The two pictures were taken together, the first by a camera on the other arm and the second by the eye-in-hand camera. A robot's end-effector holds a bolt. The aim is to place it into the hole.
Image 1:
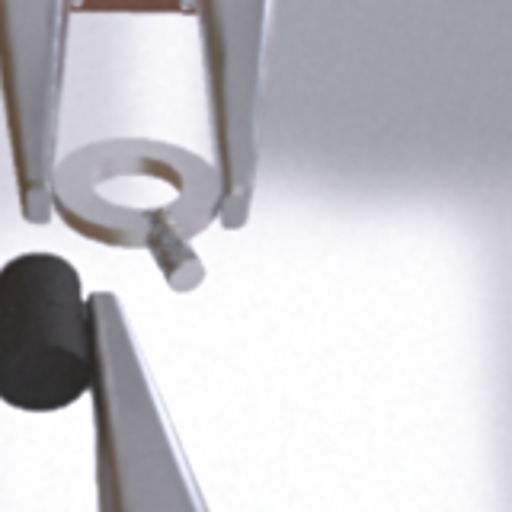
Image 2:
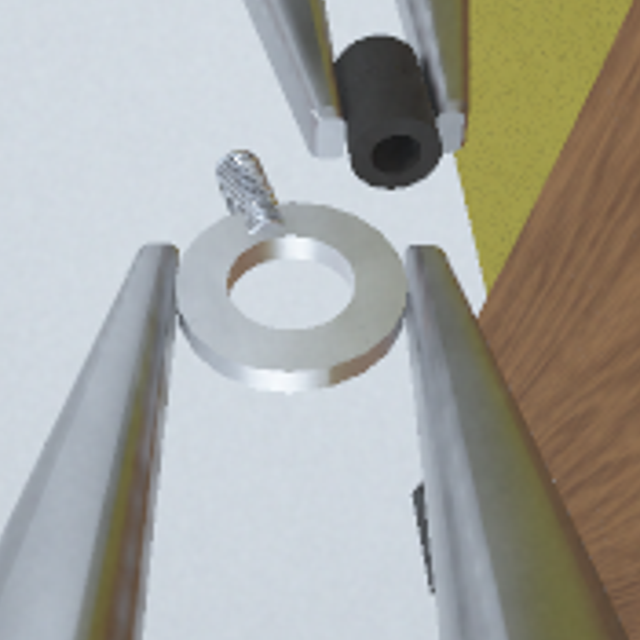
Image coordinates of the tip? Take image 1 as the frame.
(188, 279)
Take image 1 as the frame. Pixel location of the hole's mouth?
(38, 286)
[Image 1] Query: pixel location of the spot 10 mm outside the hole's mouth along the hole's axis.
(37, 252)
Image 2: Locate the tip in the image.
(236, 167)
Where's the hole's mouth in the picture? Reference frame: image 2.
(396, 154)
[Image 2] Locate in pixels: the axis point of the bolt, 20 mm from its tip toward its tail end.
(272, 249)
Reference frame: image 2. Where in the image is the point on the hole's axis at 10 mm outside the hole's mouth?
(406, 195)
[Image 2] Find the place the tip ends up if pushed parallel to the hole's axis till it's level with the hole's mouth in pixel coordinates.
(236, 163)
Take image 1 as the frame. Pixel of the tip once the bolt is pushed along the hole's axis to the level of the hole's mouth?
(188, 282)
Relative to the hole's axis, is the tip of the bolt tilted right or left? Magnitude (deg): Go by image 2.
13° left
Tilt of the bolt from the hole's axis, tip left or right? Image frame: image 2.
left
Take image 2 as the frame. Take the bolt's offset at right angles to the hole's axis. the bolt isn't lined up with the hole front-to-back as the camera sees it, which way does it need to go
back, away from the camera
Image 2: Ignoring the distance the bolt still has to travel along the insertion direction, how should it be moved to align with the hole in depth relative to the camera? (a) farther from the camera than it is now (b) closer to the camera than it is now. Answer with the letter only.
a
